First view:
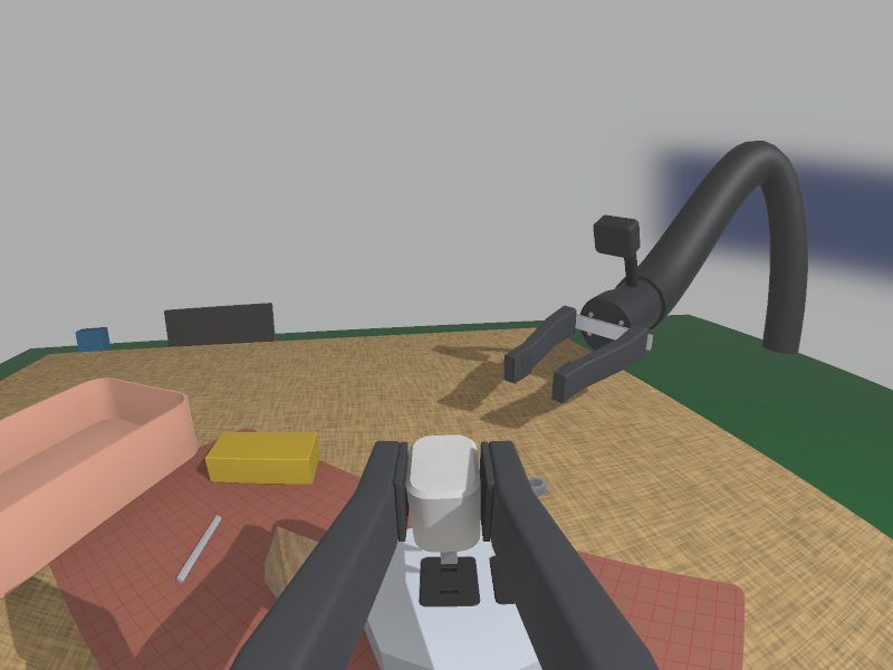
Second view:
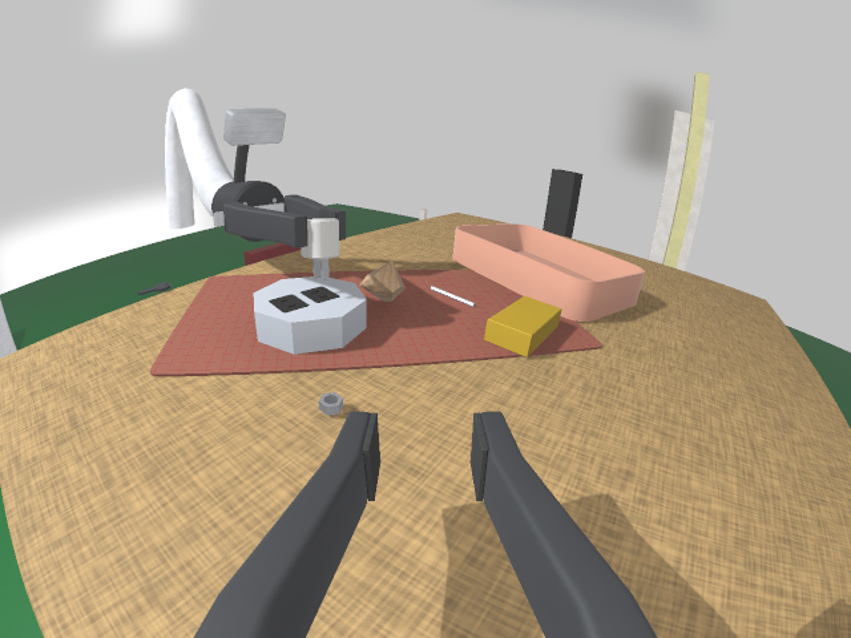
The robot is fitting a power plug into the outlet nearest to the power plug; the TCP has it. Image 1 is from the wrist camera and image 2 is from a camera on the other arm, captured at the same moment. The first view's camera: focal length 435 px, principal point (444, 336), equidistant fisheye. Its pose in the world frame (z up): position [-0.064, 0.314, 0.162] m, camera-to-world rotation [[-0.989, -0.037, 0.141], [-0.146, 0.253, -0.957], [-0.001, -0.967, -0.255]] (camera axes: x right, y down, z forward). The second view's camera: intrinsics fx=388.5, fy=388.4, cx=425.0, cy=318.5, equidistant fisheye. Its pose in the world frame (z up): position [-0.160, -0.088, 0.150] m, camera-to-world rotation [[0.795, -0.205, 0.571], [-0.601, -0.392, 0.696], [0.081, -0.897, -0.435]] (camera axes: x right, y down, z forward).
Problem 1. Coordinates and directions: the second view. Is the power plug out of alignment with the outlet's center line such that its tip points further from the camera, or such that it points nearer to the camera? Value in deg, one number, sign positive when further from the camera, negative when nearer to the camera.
-9
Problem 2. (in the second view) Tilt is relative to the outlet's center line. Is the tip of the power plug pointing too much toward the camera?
Yes
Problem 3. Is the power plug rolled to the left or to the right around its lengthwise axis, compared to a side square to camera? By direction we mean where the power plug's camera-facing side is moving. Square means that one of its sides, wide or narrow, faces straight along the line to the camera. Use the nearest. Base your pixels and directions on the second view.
Right
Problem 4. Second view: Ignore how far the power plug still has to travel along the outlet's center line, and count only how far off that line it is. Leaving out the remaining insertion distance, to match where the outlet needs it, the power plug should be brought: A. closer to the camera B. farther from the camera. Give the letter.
B
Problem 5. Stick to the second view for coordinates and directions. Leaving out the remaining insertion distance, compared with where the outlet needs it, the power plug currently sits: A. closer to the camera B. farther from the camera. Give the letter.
A
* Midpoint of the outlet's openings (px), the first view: (448, 580)
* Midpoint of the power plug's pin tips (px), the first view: (449, 550)
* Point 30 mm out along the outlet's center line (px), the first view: (449, 526)
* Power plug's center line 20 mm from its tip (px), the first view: (446, 517)
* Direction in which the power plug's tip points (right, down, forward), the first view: [0.05, 0.91, 0.40]
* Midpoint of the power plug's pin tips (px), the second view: (321, 278)
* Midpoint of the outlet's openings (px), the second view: (320, 294)
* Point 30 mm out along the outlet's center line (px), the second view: (319, 259)
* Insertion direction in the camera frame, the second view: [-0.08, 0.90, 0.44]
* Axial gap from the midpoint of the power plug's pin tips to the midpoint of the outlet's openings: 14 mm
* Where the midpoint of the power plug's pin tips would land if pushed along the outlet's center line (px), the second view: (321, 295)
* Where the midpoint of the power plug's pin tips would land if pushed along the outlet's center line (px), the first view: (449, 574)
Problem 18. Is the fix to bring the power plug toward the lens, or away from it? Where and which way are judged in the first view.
Toward the lens, 3 mm.
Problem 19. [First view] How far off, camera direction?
3 mm too far from the camera.
